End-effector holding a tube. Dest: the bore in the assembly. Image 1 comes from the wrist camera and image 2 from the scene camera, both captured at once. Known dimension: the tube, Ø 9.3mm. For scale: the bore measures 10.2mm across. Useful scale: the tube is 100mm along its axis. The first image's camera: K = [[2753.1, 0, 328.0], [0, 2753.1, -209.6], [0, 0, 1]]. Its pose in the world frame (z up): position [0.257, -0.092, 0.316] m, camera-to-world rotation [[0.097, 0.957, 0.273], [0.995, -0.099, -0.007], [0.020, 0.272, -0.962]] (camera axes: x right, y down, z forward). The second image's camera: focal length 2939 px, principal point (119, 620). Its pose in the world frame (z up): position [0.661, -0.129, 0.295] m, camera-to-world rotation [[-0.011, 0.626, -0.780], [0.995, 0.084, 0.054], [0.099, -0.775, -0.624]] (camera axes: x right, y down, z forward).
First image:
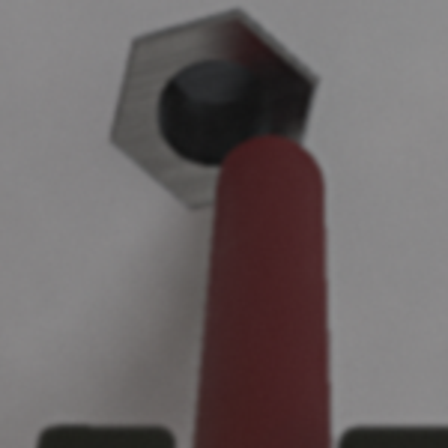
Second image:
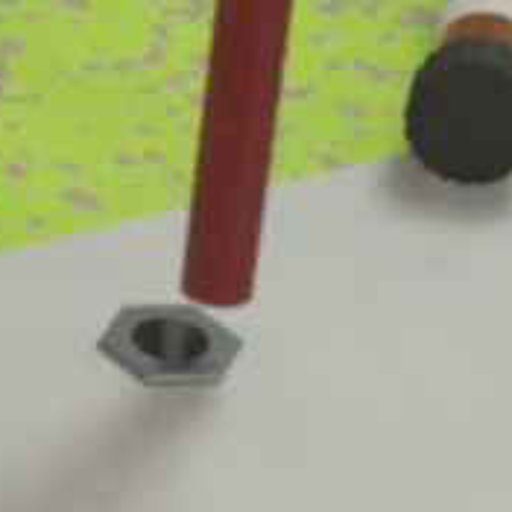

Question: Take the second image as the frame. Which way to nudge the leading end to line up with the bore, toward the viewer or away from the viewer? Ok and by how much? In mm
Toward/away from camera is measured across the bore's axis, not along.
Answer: 3 mm away
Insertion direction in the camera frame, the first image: [-0.02, -0.27, 0.96]
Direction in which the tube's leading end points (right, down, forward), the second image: [-0.10, 0.83, 0.55]
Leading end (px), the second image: (216, 290)
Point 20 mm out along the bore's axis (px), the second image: (188, 202)
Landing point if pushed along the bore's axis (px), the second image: (206, 356)
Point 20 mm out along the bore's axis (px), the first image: (209, 209)
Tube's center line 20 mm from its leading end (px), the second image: (235, 142)
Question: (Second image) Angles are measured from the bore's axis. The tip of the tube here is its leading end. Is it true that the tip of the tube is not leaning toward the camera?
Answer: No
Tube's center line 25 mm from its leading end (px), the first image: (267, 297)
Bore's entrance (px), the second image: (170, 339)
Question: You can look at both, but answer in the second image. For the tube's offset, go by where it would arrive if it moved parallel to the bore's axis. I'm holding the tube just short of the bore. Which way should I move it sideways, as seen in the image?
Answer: Left.
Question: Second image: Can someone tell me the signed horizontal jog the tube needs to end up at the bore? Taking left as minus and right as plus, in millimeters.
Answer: -5 mm
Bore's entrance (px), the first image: (214, 113)
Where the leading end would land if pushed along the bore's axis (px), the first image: (270, 142)
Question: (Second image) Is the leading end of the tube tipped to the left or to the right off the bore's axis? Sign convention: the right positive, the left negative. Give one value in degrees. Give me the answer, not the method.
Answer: +0.5
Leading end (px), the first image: (270, 188)
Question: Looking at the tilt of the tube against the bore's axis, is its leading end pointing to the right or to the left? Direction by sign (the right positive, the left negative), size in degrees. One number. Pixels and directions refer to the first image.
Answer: +0.7
